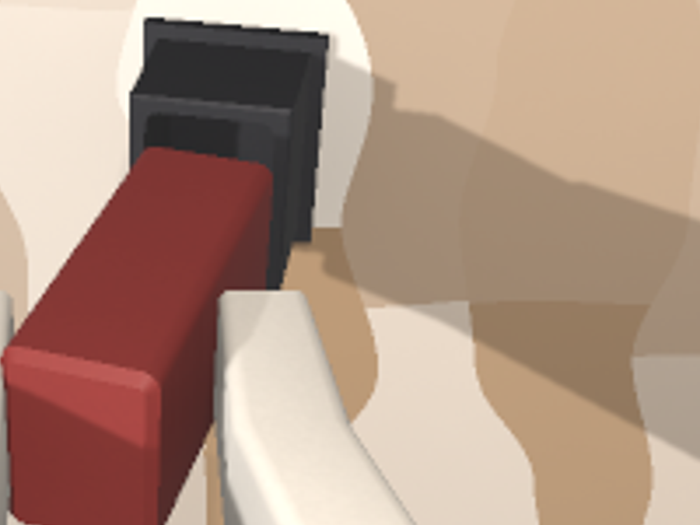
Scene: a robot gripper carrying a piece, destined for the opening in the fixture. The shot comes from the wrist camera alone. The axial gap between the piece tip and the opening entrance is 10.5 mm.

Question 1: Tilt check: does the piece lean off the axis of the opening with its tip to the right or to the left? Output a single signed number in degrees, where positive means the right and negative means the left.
6
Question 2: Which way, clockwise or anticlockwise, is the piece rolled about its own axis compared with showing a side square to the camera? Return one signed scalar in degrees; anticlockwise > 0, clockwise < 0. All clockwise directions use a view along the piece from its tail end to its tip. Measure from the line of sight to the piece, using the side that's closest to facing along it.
23
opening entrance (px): (206, 199)
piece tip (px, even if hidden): (205, 234)
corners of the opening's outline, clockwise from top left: (144, 111), (275, 124), (264, 282), (143, 267)
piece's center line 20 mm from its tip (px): (154, 322)
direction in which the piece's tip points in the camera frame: [0.33, -0.56, 0.76]
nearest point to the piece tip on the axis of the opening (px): (190, 241)
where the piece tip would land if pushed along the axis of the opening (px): (220, 191)
